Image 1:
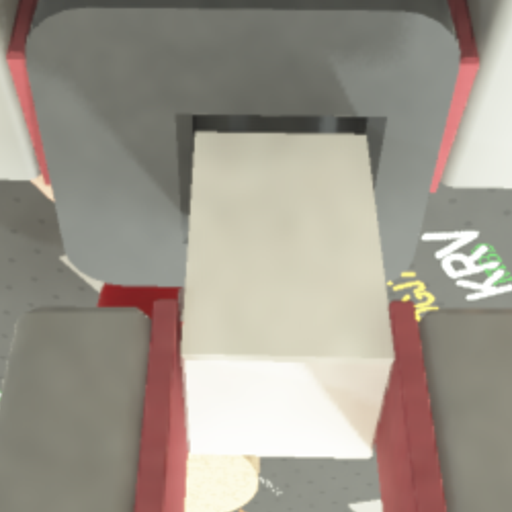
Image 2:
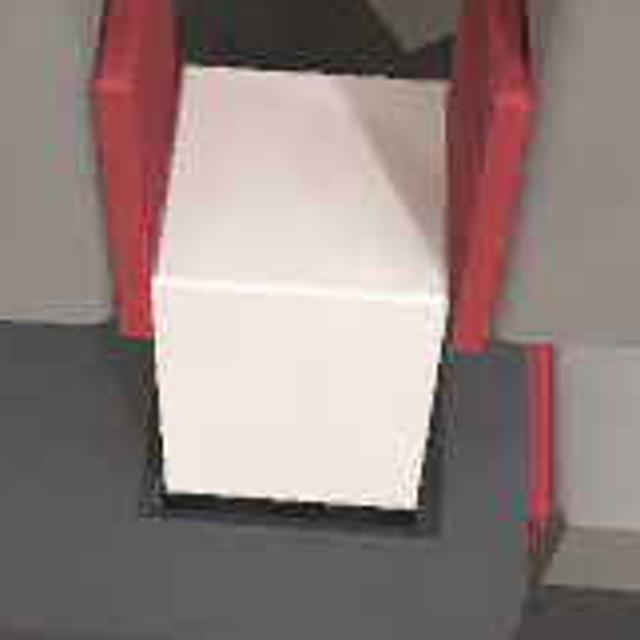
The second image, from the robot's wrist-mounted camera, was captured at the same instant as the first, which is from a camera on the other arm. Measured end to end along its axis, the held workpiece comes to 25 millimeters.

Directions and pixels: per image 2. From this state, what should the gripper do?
It's lined up and straight, so guide it straight in.
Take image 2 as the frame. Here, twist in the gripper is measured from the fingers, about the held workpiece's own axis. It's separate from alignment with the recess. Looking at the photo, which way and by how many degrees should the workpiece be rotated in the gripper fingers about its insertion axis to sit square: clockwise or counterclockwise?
counterclockwise, 2°
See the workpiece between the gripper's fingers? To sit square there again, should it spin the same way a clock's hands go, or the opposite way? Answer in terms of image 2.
It should spin the opposite way to a clock's hands, by 2°.
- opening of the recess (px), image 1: x=276, y=185
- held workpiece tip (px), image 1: x=277, y=187
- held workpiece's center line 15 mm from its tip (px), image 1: x=280, y=308
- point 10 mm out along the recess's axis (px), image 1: x=278, y=262
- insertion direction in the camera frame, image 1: [0.03, -0.70, 0.72]
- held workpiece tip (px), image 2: x=298, y=396
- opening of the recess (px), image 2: x=298, y=396
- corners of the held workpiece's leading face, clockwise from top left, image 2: x=192, y=291, x=420, y=306, x=414, y=511, x=166, y=493
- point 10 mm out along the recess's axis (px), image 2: x=301, y=319
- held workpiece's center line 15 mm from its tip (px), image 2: x=303, y=275
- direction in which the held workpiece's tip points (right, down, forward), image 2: [-0.01, 0.61, 0.79]
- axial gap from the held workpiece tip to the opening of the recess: 0 mm
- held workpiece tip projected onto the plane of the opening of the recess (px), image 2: x=298, y=397
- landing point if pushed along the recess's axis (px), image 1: x=277, y=186
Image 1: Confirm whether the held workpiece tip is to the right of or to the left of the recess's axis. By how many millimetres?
0 mm
